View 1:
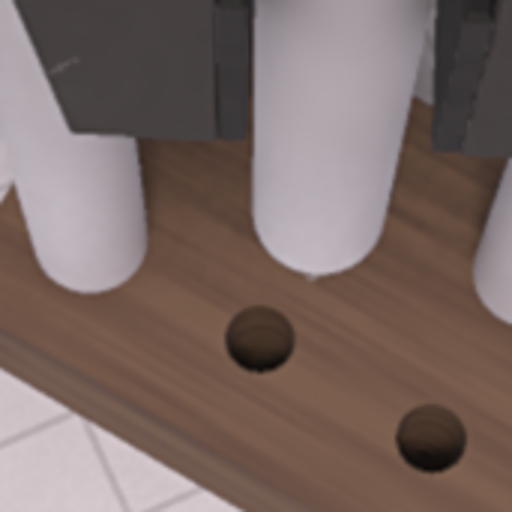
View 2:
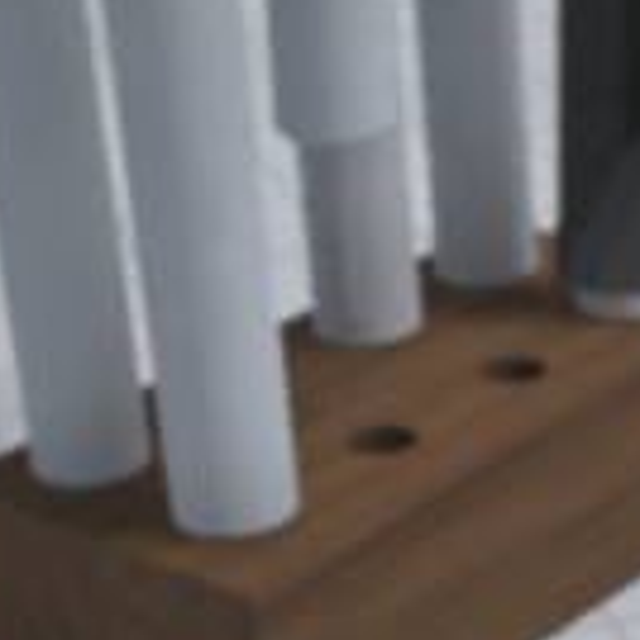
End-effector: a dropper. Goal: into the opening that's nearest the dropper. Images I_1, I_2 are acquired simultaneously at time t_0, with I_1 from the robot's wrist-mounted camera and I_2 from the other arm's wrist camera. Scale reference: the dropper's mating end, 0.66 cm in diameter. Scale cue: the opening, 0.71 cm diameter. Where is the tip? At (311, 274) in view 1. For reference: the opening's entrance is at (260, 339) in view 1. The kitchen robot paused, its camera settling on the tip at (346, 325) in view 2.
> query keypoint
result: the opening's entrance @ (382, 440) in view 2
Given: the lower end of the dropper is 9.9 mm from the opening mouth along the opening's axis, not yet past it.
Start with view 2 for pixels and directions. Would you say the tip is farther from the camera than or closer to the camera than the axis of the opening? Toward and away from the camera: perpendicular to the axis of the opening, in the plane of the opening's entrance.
farther
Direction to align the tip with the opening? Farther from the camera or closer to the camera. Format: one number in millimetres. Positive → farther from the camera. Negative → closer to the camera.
-6
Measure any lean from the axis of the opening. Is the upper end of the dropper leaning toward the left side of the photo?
No
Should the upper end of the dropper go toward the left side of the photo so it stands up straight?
Yes
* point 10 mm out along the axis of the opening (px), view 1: (261, 310)
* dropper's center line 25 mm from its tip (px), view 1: (320, 193)
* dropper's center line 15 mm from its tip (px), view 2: (337, 176)
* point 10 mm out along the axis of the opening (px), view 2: (373, 343)
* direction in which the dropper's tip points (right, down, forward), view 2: [0.06, 0.89, 0.44]
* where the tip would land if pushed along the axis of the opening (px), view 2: (355, 419)
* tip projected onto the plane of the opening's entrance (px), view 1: (308, 304)
